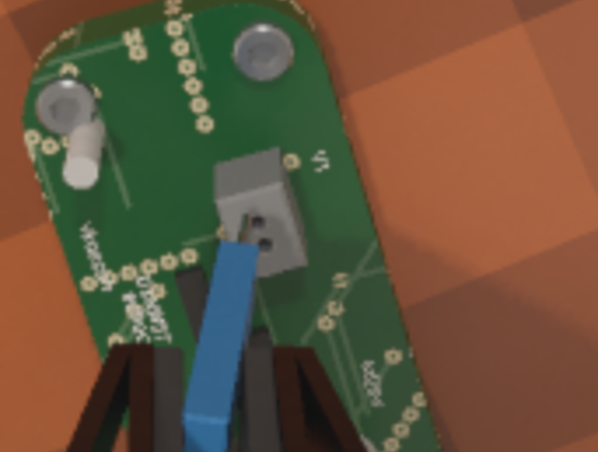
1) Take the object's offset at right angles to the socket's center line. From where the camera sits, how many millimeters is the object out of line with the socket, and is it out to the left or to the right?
1.5 mm, to the left
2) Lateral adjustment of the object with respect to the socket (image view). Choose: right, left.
Right
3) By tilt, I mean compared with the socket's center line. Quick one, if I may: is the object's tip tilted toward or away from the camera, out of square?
Toward
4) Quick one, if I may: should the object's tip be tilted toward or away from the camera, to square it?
Away
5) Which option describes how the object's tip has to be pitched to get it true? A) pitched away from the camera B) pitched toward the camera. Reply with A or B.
A
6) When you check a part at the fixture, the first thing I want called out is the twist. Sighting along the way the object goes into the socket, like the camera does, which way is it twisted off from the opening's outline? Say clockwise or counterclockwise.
clockwise
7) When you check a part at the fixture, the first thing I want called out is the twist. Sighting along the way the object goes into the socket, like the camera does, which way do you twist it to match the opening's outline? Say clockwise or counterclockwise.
counterclockwise
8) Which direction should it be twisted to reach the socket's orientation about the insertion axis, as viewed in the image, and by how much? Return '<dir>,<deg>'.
counterclockwise,20.0
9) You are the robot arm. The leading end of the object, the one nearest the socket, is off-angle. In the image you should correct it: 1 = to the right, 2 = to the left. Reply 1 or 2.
2
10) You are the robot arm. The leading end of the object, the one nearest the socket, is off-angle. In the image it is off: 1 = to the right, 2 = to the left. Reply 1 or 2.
1
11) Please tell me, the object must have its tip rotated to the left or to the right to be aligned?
To the left.
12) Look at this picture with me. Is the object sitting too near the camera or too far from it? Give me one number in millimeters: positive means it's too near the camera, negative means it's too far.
+2.0 mm
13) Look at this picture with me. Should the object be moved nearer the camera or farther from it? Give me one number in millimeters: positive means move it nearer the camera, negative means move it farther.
-2.0 mm
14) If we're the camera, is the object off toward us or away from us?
toward us
